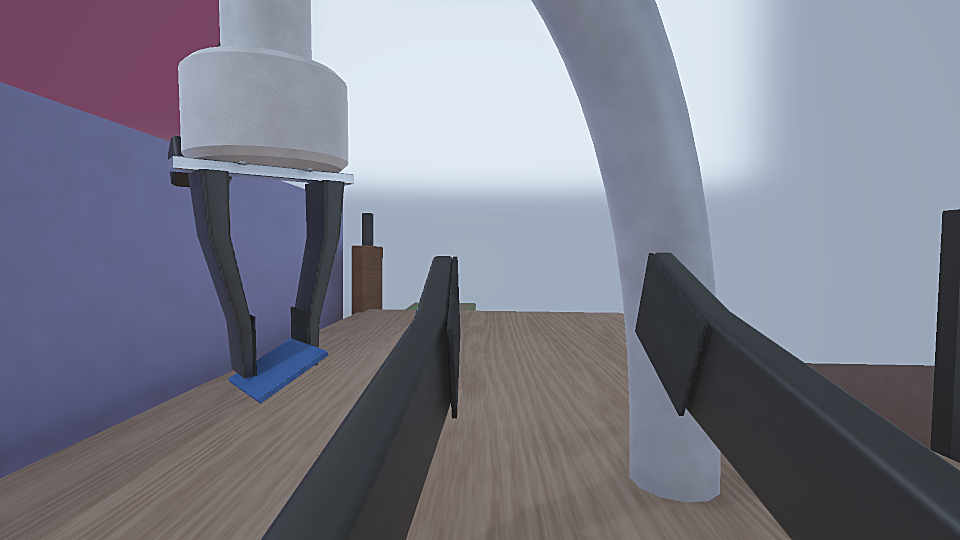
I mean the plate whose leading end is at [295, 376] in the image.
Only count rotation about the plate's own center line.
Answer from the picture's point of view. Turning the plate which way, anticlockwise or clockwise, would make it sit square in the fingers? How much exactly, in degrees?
Clockwise, 27°
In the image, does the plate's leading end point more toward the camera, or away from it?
Toward
